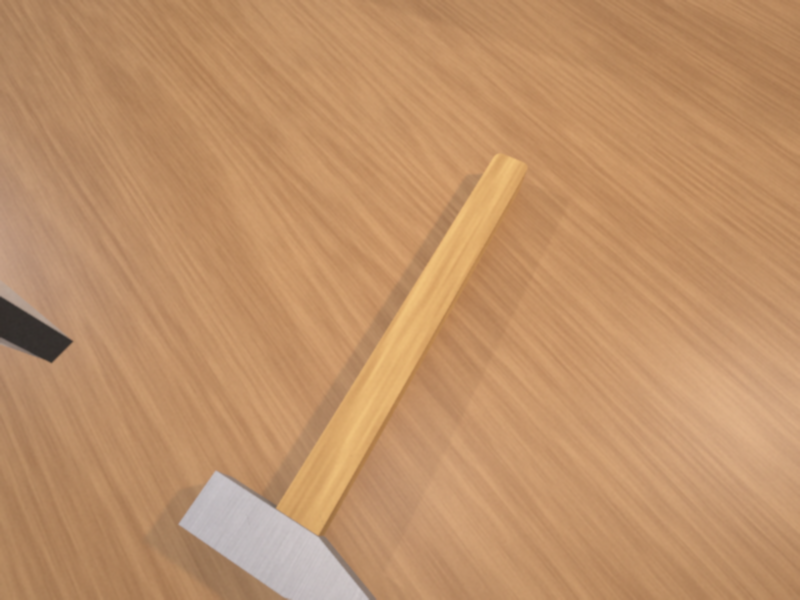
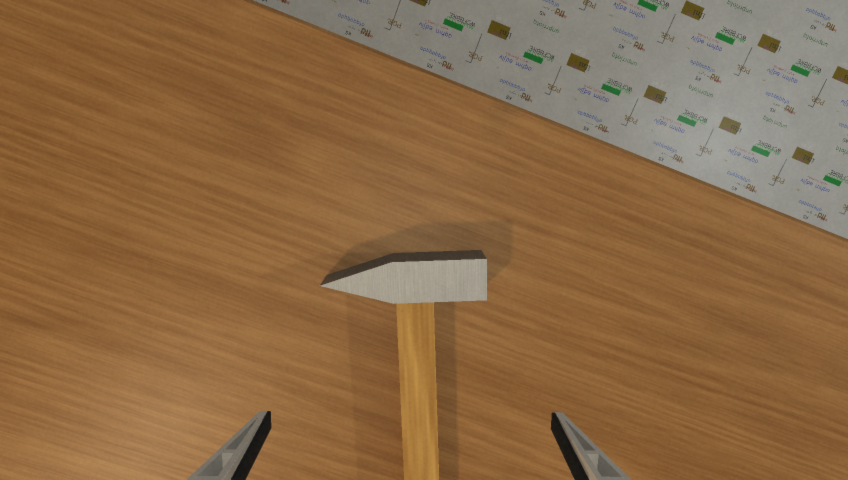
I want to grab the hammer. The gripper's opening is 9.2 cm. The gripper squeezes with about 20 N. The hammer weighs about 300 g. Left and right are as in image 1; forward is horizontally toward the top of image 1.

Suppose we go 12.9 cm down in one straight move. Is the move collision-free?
No.
